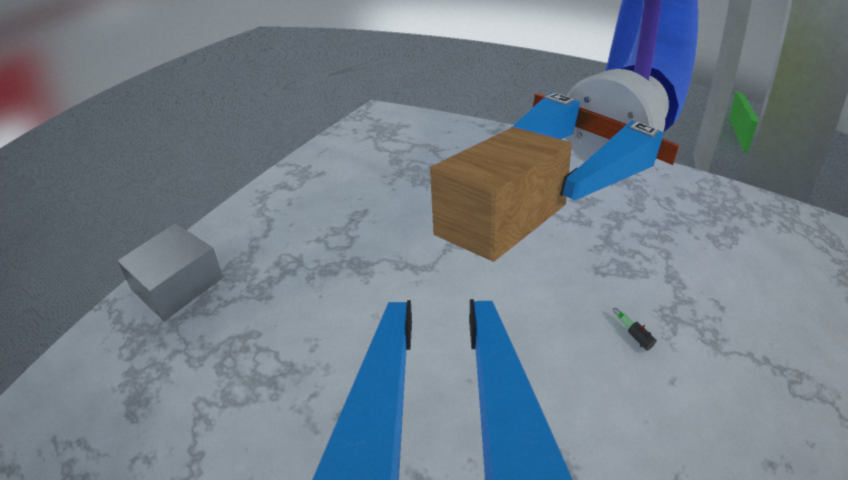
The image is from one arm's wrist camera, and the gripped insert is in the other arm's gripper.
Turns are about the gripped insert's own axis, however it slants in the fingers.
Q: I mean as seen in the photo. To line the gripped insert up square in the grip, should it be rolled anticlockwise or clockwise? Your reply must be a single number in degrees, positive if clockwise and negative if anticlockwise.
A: 7
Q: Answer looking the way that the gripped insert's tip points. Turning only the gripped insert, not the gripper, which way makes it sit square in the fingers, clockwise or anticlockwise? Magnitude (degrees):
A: Anticlockwise, 7°
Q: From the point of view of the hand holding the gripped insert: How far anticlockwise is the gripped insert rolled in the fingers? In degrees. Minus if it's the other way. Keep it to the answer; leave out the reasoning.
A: -7
